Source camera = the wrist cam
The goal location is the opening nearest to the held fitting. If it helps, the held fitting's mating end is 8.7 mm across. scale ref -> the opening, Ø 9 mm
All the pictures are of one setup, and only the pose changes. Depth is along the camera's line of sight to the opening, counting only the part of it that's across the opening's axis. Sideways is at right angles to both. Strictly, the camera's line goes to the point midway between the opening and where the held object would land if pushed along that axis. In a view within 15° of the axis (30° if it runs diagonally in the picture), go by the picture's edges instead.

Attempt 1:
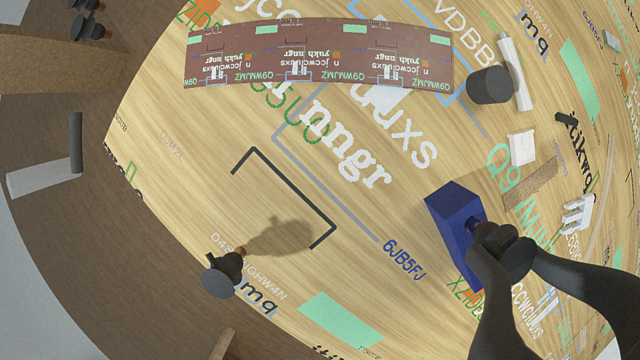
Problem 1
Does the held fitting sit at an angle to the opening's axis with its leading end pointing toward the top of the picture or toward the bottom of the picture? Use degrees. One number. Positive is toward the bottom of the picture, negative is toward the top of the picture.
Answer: 0
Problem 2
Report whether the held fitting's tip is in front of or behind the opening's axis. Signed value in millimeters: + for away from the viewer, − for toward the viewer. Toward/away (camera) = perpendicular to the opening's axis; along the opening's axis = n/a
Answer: 0.0
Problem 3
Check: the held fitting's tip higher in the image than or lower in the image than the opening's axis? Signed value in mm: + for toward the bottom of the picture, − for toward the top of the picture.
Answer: 0.0
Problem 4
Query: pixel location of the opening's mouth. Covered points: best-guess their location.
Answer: x=472, y=223

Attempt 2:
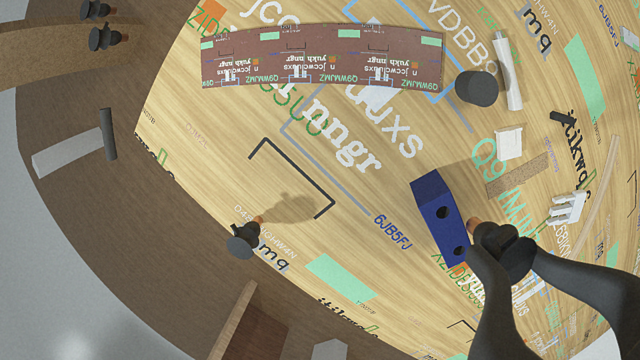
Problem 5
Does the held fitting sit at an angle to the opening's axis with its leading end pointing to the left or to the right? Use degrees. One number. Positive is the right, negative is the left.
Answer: -11
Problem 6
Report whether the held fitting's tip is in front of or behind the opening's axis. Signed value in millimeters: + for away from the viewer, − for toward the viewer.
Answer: -1.9
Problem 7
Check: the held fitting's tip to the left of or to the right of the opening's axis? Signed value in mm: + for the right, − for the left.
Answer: 11.6
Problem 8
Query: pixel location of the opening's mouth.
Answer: x=442, y=212

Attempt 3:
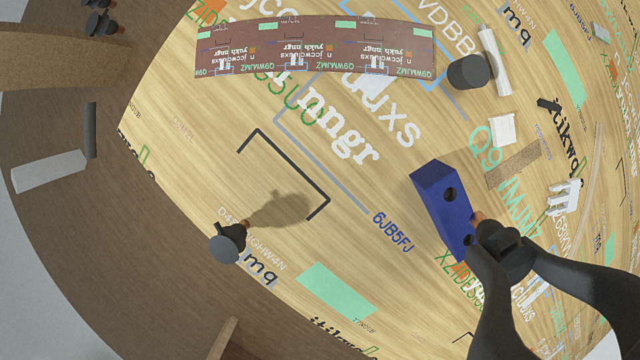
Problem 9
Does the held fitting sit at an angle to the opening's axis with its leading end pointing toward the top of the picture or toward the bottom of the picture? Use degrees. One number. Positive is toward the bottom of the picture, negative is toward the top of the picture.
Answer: -6
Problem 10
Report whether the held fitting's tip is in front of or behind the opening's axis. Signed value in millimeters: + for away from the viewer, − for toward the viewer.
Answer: 8.4
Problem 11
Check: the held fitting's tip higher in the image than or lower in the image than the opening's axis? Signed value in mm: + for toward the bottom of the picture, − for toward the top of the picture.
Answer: 0.5
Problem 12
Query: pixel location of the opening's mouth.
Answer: x=450, y=194

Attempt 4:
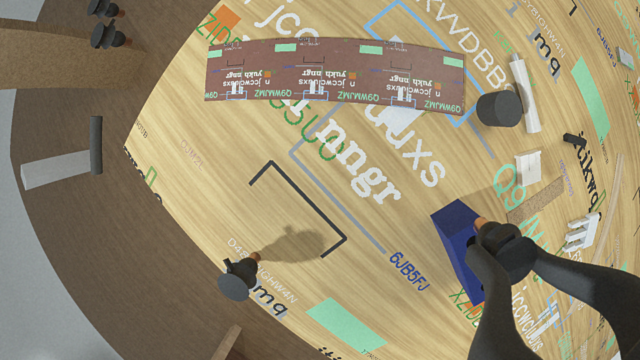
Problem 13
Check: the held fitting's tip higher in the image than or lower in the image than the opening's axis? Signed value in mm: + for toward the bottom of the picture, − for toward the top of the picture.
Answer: -9.5
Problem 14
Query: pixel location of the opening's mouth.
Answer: x=473, y=242

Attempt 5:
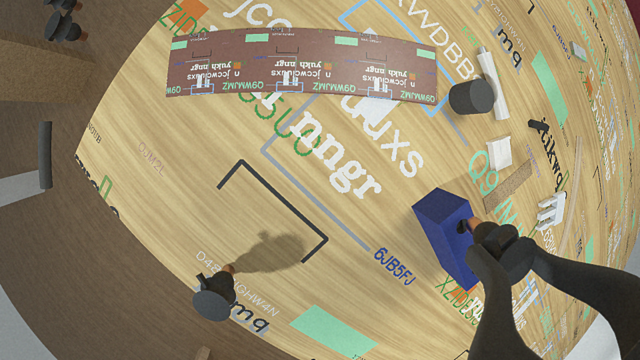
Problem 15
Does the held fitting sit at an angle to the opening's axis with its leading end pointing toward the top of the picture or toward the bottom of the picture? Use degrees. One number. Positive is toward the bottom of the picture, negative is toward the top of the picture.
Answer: -7
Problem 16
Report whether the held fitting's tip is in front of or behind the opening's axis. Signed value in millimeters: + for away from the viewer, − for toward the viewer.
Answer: -3.2
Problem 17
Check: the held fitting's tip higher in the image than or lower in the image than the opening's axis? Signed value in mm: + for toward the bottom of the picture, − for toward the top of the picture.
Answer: -3.6
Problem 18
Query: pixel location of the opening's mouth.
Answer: x=462, y=226

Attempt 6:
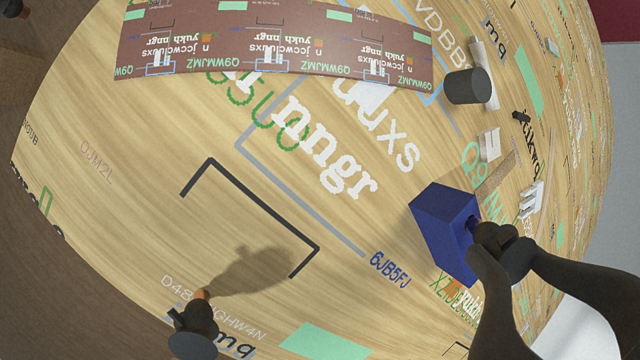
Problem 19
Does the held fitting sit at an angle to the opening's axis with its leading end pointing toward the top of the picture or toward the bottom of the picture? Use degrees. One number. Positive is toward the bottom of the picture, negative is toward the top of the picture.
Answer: -10
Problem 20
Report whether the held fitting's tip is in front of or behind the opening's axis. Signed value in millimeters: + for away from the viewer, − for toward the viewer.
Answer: 0.0
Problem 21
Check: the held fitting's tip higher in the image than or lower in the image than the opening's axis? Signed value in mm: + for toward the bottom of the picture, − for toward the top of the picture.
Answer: 0.0
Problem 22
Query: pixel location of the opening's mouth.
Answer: x=470, y=223

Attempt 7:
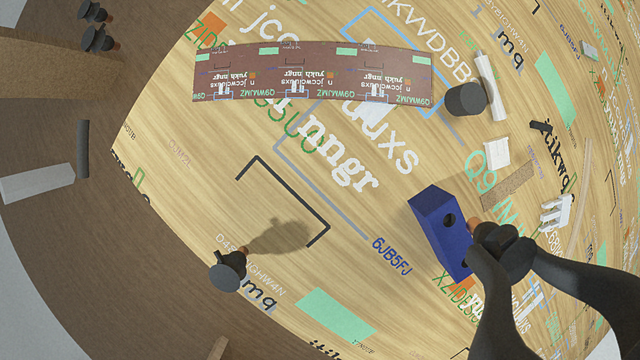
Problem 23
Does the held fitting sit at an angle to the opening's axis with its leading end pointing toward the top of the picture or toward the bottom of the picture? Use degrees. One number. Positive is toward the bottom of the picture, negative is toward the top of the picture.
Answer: -3
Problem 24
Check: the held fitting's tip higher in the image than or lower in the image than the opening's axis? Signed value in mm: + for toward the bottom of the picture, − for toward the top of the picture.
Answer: -5.8
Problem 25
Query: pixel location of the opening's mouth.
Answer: x=449, y=220
